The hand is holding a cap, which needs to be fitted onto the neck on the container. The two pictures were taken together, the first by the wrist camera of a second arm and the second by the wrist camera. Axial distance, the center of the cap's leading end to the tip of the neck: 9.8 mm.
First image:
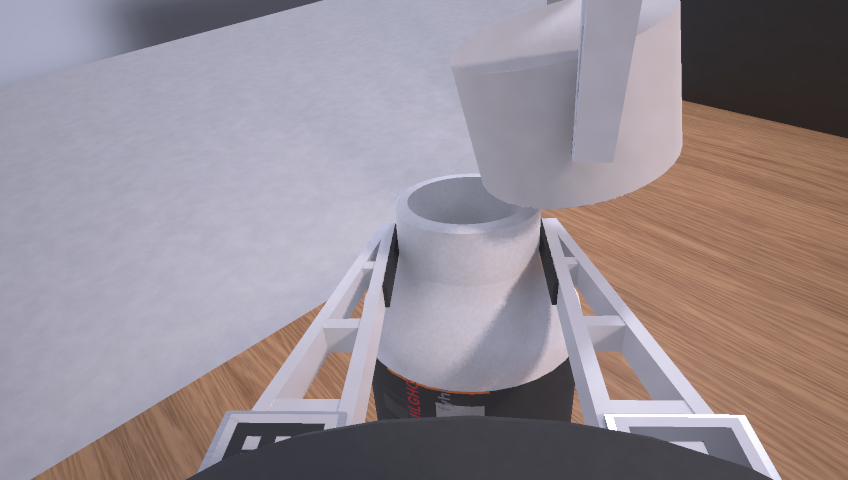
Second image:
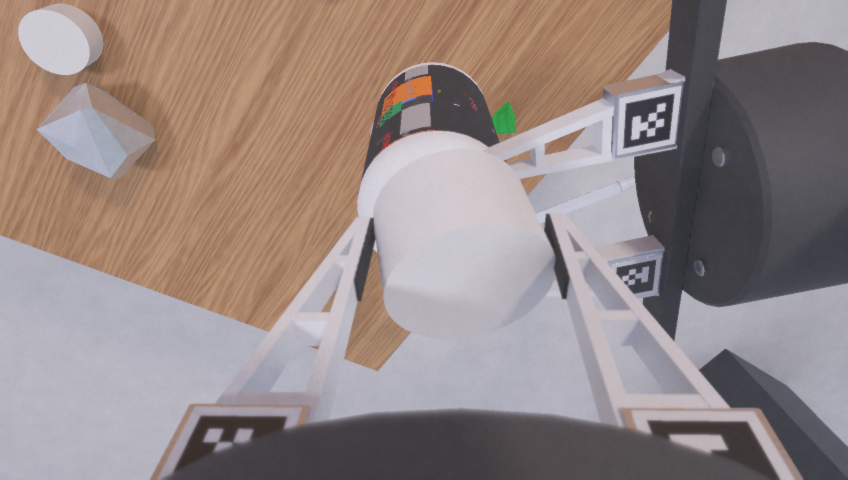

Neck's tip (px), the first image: (466, 198)
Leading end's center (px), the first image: (574, 156)
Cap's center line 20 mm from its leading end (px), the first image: (558, 48)
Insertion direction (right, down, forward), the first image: [0.07, 0.87, 0.48]
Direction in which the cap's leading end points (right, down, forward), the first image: [0.30, 0.78, 0.54]
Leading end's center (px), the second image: (448, 211)
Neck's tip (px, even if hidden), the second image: (439, 259)
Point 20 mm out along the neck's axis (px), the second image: (442, 308)
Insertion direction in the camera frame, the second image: [0.00, -0.57, 0.82]
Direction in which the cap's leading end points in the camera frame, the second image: [-0.15, -0.72, 0.68]
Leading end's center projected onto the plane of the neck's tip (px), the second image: (446, 192)
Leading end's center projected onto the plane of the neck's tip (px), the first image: (570, 204)

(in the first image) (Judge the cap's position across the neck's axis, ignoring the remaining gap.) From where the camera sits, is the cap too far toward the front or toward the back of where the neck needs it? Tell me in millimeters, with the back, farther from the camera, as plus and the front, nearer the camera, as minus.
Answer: -2.8 mm

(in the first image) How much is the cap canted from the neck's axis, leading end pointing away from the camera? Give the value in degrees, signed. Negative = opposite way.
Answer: 8.3

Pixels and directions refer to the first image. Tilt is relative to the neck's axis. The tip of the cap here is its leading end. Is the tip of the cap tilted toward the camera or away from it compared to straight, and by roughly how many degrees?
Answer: Away from the camera, 8.3°

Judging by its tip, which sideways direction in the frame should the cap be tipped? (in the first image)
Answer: Left

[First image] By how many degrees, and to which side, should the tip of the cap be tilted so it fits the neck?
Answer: 12.3° to the left

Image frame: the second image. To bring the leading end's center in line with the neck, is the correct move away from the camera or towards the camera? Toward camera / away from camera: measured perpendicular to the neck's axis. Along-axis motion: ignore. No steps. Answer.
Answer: Away

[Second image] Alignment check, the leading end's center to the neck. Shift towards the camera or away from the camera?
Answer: Away
